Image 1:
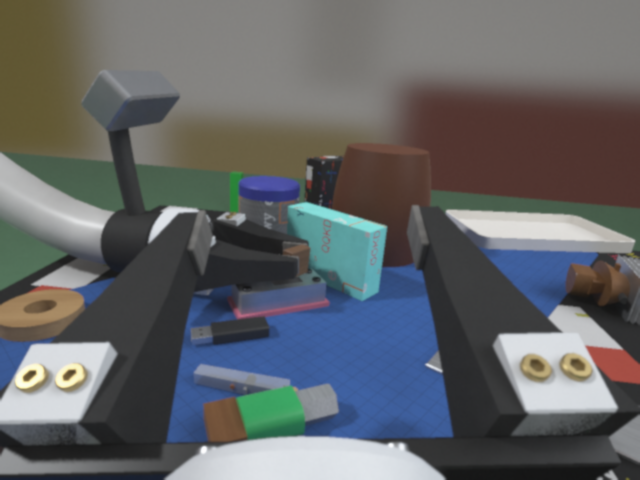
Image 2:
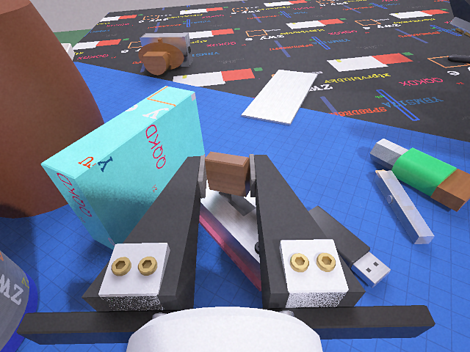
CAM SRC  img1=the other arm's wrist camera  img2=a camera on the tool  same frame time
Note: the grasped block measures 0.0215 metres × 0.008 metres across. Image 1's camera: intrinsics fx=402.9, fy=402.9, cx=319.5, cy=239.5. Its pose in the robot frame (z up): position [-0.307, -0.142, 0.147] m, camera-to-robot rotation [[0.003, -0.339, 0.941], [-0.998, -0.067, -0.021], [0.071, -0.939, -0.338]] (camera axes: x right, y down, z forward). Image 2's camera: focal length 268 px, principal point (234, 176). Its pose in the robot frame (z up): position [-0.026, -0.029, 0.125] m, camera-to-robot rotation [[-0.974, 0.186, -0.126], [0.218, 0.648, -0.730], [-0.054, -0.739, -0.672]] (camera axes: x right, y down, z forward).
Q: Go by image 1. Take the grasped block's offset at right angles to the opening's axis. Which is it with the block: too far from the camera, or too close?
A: Too far from the camera, 1.9 mm.

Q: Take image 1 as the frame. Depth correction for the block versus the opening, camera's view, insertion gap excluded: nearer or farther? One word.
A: nearer

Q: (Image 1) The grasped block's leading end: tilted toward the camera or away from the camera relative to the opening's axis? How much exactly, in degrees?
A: 1° toward

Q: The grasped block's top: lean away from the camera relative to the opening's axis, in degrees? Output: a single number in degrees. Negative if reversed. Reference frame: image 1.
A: 1

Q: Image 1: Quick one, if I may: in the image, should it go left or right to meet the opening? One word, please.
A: left

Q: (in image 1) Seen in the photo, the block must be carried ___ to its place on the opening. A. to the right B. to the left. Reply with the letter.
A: B

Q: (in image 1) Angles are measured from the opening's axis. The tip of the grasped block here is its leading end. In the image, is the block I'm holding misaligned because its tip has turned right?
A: No

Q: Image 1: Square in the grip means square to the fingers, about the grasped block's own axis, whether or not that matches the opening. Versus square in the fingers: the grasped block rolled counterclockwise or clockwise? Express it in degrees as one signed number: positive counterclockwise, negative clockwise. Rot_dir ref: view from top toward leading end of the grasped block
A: -23

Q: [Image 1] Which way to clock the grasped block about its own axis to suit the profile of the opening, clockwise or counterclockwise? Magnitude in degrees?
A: 29° clockwise

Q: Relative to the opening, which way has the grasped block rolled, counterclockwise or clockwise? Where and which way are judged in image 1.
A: counterclockwise
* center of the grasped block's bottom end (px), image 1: (293, 275)
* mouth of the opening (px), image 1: (286, 281)
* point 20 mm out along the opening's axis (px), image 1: (288, 255)
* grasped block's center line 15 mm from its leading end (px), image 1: (296, 255)
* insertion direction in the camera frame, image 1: [-0.07, 0.94, 0.34]
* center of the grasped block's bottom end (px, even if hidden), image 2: (230, 189)
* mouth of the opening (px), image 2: (236, 200)
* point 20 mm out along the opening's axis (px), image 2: (234, 172)
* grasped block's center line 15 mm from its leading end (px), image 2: (227, 167)
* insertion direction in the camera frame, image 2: [0.05, 0.74, 0.67]
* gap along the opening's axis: 4.2 mm
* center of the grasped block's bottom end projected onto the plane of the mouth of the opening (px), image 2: (230, 194)
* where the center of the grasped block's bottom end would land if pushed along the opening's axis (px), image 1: (293, 280)
